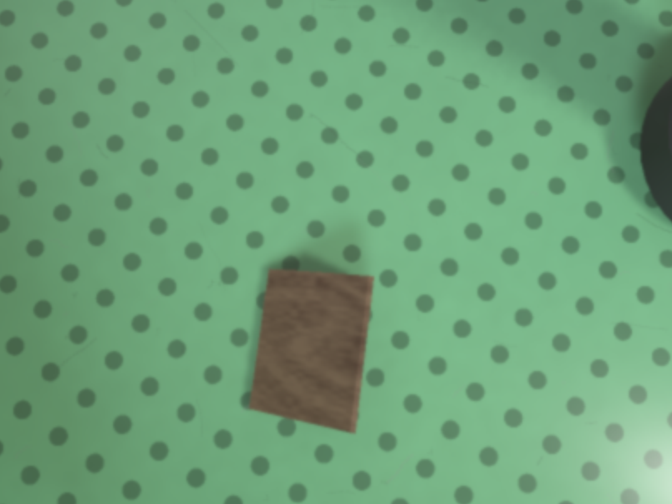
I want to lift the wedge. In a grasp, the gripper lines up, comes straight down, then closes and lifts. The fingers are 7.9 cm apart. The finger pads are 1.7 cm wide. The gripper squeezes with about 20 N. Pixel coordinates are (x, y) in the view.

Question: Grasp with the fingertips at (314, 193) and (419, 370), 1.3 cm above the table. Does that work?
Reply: No.
